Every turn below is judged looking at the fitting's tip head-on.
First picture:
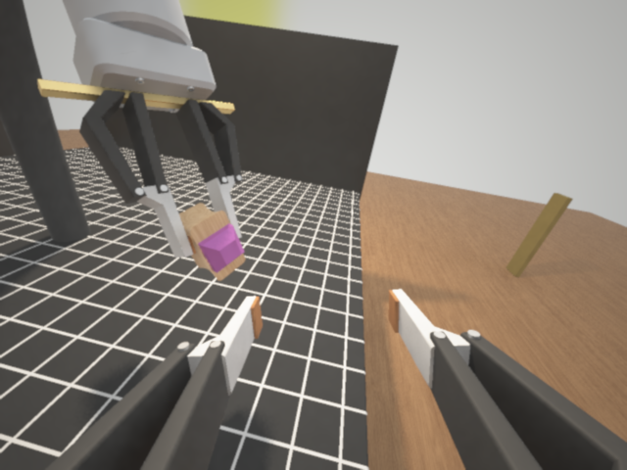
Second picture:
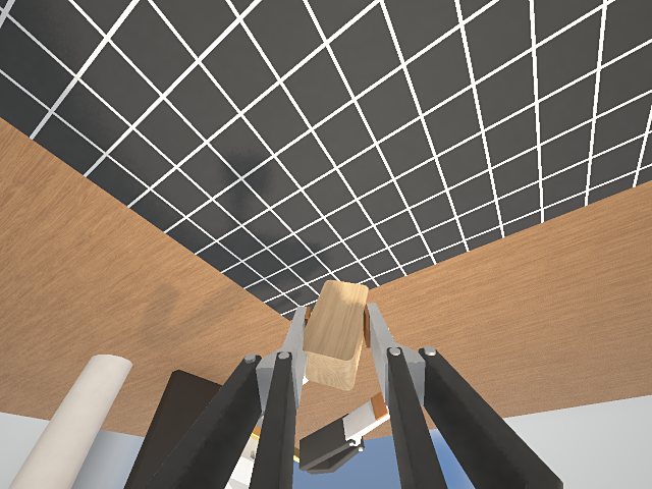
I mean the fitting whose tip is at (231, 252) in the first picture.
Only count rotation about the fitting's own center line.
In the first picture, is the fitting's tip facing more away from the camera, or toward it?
Toward
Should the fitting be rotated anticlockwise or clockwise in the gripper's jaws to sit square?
Clockwise
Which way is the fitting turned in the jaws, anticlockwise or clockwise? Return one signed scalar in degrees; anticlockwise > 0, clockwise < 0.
17
